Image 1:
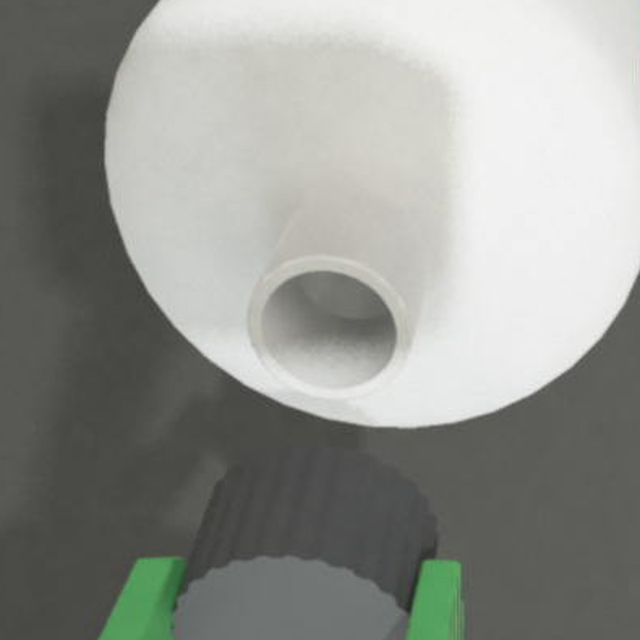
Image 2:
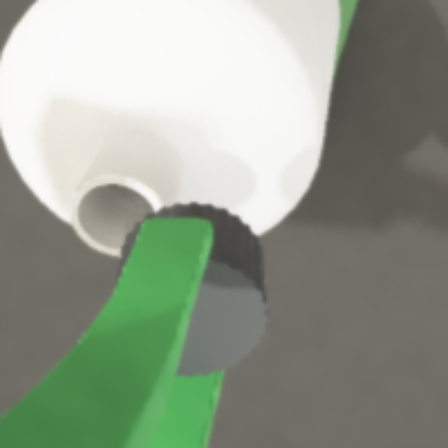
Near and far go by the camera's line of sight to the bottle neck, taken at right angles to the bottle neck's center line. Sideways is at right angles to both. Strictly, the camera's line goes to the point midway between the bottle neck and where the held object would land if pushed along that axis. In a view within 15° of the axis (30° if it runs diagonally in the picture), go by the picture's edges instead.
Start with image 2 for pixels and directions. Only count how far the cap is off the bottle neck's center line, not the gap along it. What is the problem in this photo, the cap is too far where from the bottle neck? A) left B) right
B
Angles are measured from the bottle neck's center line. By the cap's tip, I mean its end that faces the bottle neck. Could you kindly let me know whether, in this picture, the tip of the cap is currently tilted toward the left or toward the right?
The tip is tilted toward the left.
